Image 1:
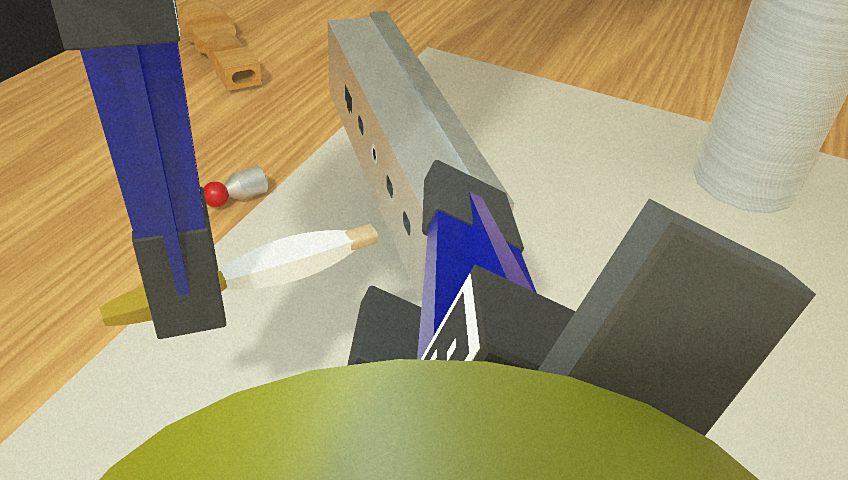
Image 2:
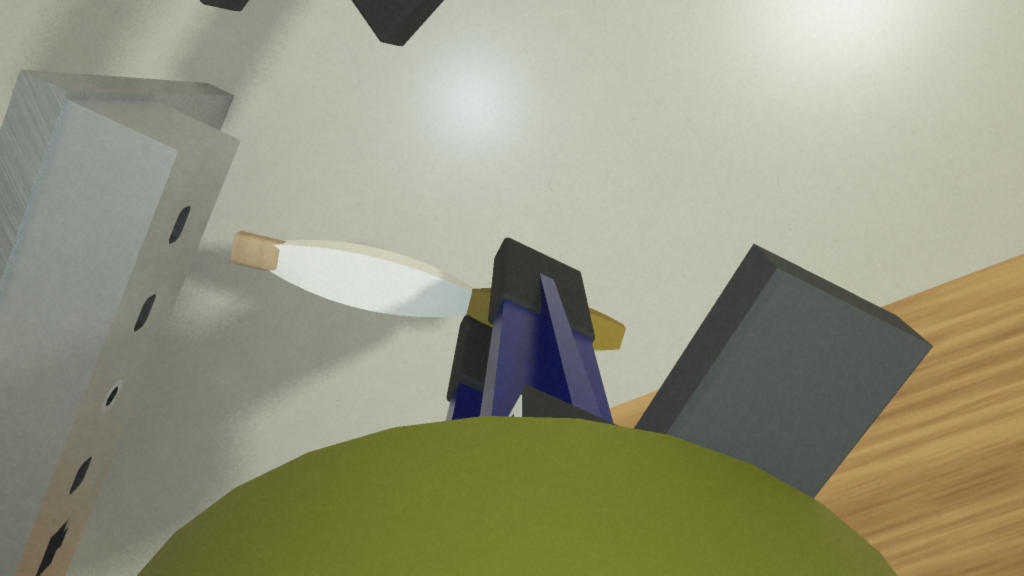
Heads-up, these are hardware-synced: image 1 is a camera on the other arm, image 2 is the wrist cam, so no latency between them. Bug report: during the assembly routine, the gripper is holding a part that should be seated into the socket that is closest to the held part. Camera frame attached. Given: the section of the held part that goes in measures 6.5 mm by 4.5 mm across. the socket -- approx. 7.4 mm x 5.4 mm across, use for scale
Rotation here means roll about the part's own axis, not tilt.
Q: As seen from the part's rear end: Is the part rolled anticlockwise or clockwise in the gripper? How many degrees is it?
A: 6° clockwise

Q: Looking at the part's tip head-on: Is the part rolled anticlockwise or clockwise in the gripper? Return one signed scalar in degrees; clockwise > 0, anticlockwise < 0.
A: -6
